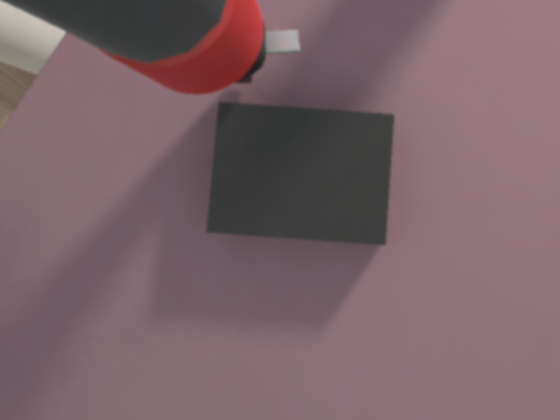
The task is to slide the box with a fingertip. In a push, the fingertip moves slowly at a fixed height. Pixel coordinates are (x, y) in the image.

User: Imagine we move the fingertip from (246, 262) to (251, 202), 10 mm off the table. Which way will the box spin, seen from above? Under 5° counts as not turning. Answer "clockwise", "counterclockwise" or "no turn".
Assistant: clockwise

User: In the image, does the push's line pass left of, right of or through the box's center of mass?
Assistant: Left of it

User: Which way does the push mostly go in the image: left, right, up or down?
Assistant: up
